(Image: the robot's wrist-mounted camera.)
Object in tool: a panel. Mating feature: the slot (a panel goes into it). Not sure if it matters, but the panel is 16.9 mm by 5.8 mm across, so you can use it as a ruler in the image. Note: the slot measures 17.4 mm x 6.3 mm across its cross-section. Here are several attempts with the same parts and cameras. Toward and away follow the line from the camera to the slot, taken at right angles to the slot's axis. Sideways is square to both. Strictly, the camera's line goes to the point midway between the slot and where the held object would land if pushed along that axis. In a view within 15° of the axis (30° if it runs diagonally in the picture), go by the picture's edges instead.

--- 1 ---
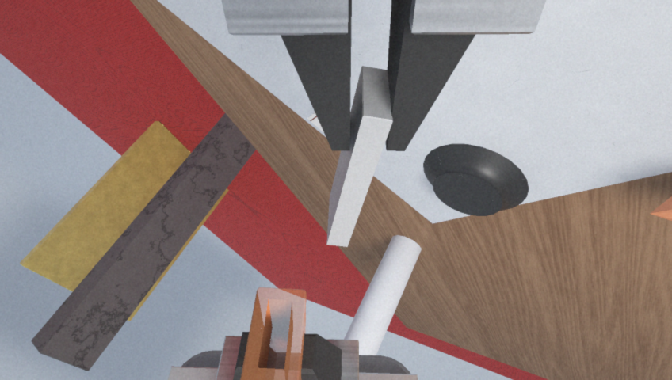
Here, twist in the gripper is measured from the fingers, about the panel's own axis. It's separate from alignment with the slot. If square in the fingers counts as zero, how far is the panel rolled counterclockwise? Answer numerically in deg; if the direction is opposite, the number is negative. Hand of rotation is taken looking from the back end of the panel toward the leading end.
0
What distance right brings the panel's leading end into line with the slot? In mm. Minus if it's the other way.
-15.9
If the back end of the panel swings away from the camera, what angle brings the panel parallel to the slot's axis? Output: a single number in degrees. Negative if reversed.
3
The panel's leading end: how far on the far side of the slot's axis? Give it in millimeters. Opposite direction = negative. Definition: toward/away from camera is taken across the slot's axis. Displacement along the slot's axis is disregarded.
30.6

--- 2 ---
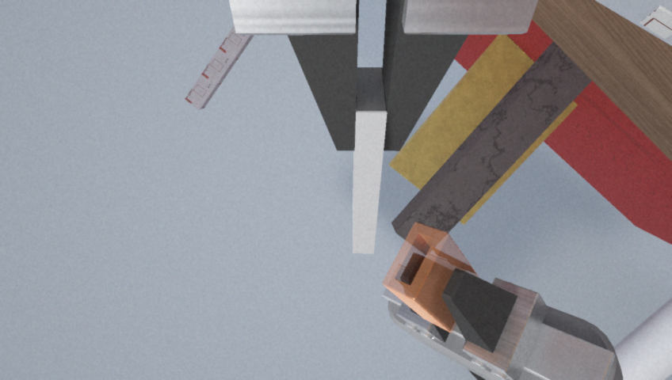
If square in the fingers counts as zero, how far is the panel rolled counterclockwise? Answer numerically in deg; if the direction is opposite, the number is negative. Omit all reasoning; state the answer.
0
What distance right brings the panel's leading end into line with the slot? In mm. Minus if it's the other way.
5.3
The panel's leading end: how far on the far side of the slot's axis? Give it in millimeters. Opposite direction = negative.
3.8

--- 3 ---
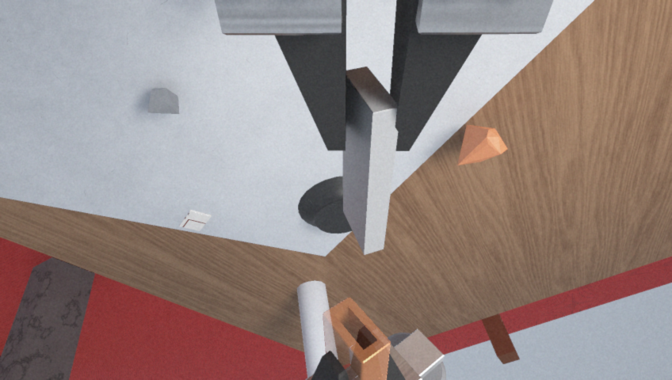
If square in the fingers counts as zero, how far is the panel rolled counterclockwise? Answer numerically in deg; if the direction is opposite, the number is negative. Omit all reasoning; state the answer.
21
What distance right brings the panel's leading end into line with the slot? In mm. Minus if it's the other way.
-1.6
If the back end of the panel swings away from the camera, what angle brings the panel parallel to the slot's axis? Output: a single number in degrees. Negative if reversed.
8
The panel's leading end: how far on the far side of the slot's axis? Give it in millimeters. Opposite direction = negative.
1.2

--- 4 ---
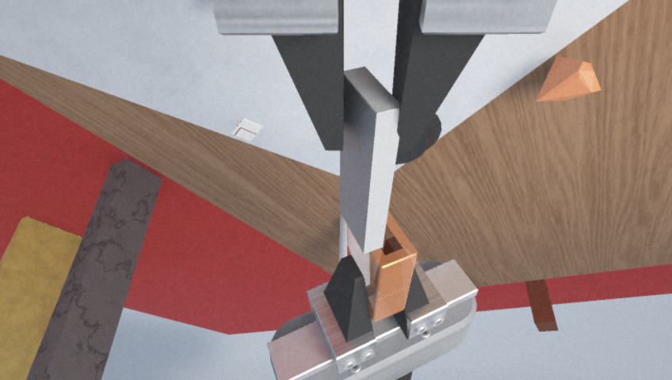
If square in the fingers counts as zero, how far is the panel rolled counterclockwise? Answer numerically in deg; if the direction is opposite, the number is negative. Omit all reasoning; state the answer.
25
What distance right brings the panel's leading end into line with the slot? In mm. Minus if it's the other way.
6.4
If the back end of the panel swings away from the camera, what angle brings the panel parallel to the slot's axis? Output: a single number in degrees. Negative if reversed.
0
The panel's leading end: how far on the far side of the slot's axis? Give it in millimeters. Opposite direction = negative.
-8.0

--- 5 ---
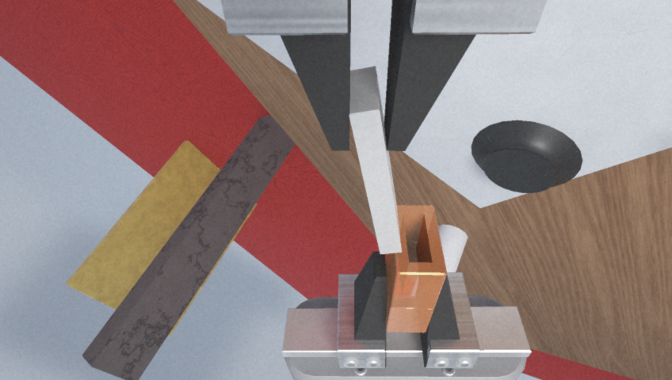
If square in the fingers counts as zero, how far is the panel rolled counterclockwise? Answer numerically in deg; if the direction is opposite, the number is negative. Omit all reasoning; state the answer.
0
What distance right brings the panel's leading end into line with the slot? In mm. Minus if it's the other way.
8.1
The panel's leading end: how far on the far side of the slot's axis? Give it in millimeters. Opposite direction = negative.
0.0

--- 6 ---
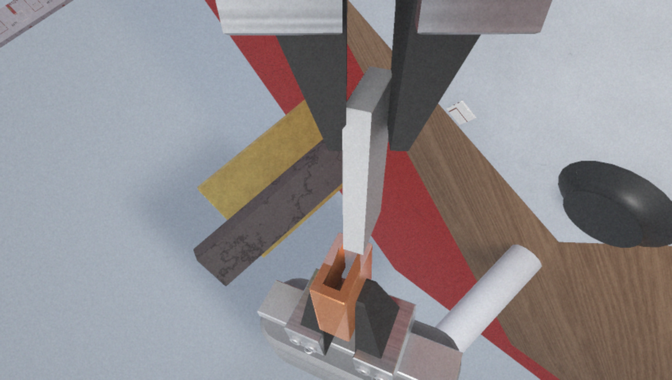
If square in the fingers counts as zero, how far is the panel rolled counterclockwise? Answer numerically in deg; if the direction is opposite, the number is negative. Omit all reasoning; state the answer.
-19
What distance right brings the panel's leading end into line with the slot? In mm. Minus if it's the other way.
-7.1
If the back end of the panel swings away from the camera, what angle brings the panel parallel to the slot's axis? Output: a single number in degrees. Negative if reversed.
-5
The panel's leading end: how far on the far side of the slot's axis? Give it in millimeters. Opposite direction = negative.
-1.0

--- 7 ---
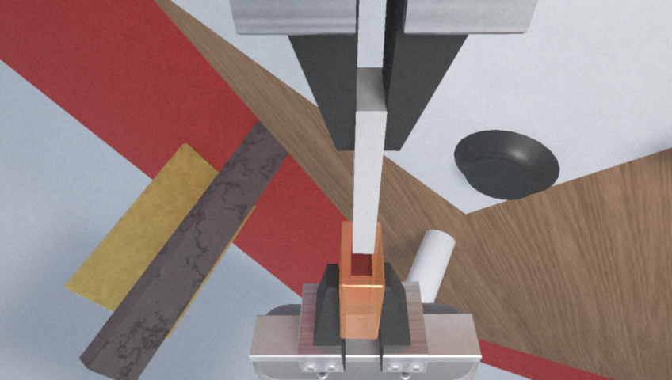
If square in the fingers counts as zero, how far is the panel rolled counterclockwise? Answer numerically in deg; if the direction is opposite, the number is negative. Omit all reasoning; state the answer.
0
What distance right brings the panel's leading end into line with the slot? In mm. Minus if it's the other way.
0.0
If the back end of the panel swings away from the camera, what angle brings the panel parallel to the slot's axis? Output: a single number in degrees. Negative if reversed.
0
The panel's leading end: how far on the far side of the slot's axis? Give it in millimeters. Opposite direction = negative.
0.0

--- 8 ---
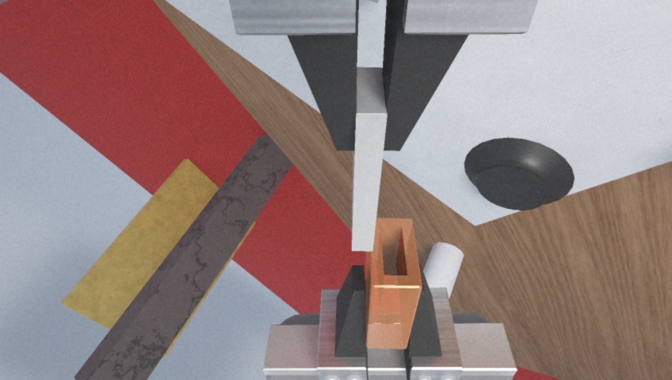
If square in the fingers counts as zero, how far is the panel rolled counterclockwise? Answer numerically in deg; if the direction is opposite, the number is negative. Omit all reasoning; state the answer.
0
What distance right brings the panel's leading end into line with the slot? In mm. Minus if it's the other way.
9.6
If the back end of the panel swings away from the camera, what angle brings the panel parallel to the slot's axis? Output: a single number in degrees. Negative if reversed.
4
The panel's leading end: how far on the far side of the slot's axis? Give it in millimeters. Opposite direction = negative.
5.3
